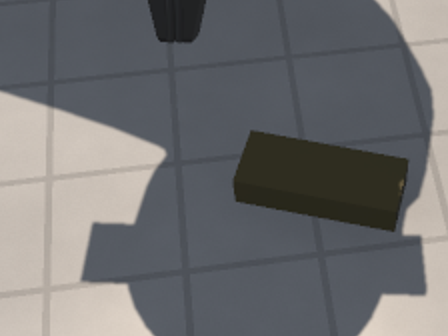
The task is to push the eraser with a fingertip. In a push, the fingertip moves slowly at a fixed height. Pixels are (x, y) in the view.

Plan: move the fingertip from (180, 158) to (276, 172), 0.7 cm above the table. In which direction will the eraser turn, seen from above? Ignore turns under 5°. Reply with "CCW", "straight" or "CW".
straight
